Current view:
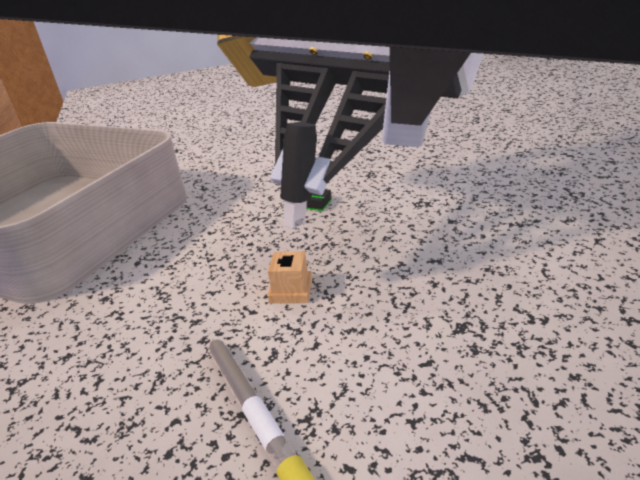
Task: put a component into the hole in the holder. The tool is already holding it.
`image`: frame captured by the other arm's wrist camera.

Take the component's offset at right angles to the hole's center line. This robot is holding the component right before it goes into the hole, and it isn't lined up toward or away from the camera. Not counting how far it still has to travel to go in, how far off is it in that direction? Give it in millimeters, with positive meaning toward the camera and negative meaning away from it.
+3.0 mm

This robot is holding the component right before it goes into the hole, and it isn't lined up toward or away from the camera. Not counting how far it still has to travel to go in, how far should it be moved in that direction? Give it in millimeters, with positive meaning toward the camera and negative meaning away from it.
-3.0 mm

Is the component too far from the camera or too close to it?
Too close to the camera, by 3.0 mm.

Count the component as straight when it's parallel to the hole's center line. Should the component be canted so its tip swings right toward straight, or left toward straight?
Right

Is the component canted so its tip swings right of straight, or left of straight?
Left

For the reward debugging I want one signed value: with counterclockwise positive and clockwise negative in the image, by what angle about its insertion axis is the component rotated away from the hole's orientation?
-28°

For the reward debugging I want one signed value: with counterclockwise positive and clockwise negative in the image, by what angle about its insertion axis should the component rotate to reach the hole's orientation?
28°

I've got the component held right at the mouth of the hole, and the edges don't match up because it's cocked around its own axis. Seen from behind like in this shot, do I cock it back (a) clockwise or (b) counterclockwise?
b

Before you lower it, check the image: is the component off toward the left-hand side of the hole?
No

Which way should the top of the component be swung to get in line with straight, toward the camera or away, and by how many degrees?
Toward the camera, 10°
